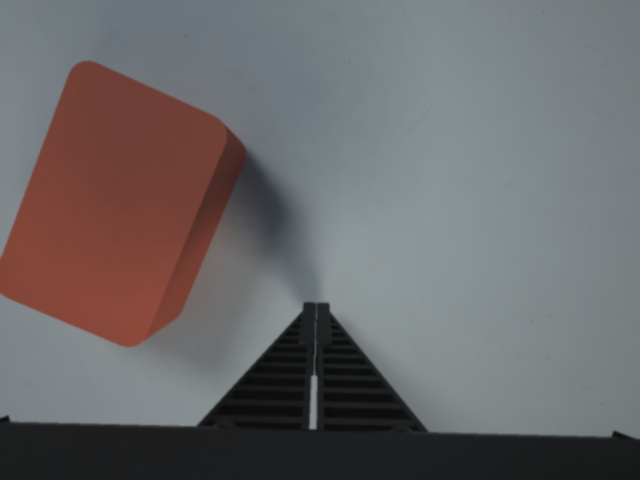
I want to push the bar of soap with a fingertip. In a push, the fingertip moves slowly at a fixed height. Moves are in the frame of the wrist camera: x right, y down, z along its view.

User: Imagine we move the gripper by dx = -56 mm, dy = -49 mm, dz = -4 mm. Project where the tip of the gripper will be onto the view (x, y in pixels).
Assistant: [189, 205]

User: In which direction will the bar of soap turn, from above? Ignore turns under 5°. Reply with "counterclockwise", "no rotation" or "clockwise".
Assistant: counterclockwise
